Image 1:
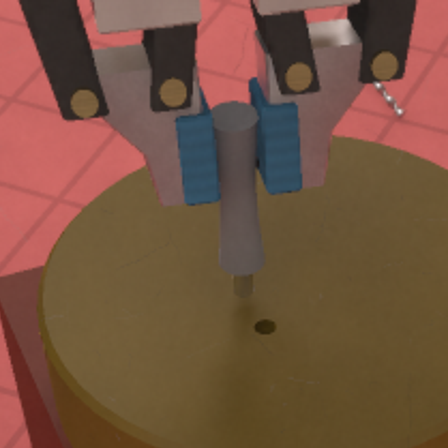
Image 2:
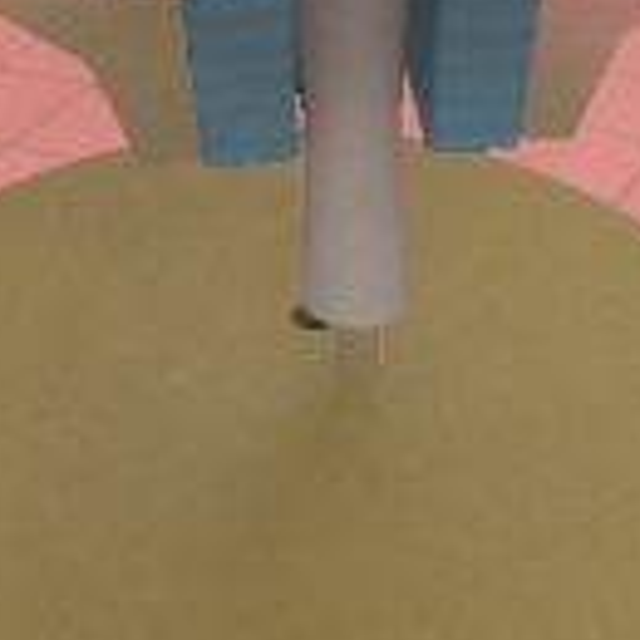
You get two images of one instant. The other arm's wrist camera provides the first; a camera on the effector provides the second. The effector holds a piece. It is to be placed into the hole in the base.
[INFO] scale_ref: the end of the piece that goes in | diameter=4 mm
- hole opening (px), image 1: [265, 327]
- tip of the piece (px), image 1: [243, 291]
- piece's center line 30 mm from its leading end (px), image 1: [235, 155]
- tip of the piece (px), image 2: [357, 362]
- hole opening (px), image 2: [315, 315]
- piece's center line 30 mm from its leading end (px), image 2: [349, 43]
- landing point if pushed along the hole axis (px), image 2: [357, 377]
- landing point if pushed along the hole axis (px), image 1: [244, 298]
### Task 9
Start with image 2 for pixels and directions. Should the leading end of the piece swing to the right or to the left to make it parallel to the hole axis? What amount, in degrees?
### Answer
0 degrees
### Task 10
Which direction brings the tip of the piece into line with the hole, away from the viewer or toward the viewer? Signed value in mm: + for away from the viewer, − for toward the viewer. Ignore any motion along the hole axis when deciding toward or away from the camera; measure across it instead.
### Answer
8.8
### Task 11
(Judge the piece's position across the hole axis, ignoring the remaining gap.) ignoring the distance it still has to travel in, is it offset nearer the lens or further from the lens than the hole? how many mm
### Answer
nearer the lens, 8.8 mm
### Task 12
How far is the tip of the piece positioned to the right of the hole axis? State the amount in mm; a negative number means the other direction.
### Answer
3.6
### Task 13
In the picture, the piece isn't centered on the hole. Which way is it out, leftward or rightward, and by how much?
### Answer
Rightward, 3.6 mm
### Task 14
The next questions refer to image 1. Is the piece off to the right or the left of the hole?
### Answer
It's off to the left.
